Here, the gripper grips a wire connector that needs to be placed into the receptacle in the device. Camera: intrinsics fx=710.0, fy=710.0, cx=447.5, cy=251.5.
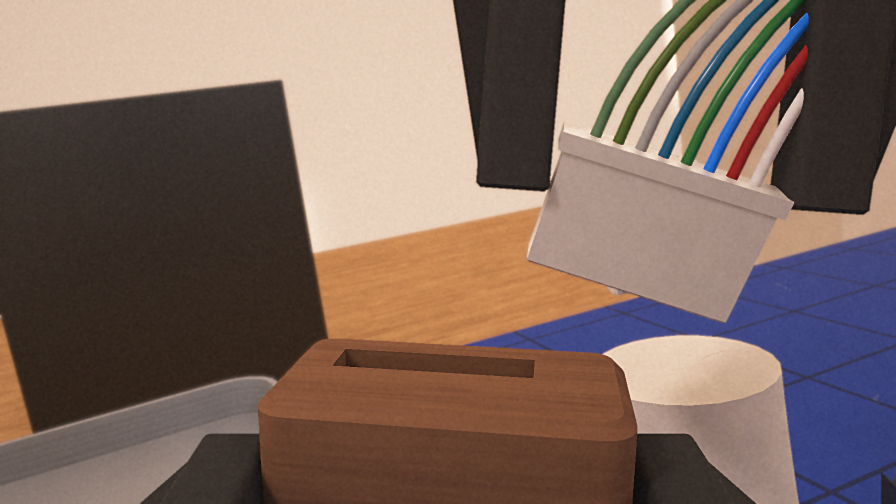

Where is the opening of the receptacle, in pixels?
(434, 362)
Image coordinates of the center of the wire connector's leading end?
(623, 283)
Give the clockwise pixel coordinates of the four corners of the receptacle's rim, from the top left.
(345, 348), (534, 359), (533, 378), (332, 365)
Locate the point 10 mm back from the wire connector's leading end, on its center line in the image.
(656, 204)
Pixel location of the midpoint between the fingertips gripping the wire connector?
(661, 199)
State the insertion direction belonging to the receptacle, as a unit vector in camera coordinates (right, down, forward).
[-0.01, 0.97, 0.22]
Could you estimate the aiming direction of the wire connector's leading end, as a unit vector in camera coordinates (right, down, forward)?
[-0.26, 0.88, 0.39]
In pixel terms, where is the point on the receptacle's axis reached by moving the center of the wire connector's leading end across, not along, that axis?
(434, 279)
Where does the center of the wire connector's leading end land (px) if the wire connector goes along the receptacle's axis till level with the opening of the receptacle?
(617, 368)
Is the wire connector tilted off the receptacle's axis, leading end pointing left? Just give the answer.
Yes
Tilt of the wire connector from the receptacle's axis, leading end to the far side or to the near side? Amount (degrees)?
9° to the far side
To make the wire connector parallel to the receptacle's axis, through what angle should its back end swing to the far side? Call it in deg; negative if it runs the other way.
9
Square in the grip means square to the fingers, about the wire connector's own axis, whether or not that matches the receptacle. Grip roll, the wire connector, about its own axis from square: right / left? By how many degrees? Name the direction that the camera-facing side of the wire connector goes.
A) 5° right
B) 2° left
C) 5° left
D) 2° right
B
